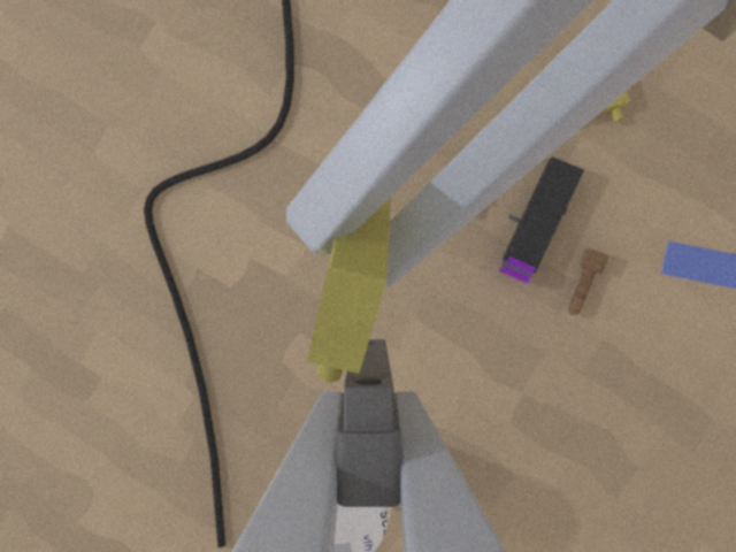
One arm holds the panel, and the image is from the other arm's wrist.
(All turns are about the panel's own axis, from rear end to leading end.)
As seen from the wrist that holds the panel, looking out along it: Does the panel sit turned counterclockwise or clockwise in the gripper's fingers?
Counterclockwise
